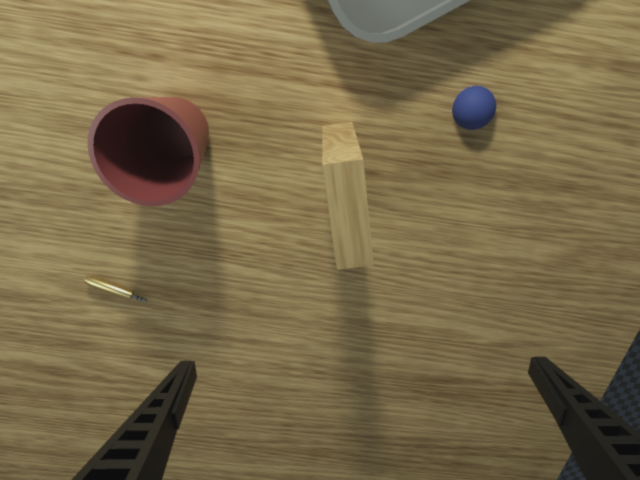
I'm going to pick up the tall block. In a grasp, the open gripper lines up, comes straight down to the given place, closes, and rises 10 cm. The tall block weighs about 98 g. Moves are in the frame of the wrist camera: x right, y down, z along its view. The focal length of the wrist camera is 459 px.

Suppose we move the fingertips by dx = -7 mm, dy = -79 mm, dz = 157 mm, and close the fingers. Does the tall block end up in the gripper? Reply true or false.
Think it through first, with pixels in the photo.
Open fingertips: (248, 184) and (410, 182)
Their height above the table: 62 mm
Way in: clear.
The fingers overlap it by 43 mm from their tips.
Width at the pads: 28 mm
Once gripped, the pads press on it head-on.
Weight: about 98 g
Center of mass: (345, 188), 7 mm horizontally from the middle of where it's gripped
The pads can hold that.
Answer: true

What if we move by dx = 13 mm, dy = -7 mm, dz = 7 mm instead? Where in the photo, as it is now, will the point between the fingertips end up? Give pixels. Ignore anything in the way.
(397, 340)

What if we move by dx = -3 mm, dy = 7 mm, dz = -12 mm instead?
(356, 400)

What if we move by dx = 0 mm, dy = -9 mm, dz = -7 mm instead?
(364, 342)
